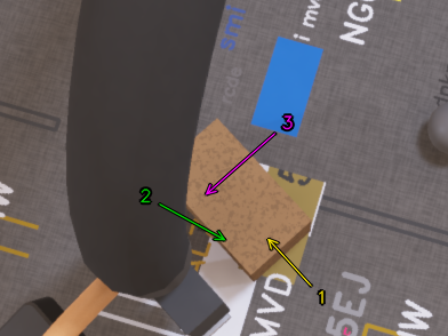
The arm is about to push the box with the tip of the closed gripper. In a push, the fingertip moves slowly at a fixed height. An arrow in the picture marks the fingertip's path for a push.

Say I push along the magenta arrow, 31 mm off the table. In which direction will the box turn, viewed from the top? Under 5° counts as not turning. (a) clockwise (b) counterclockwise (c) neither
b
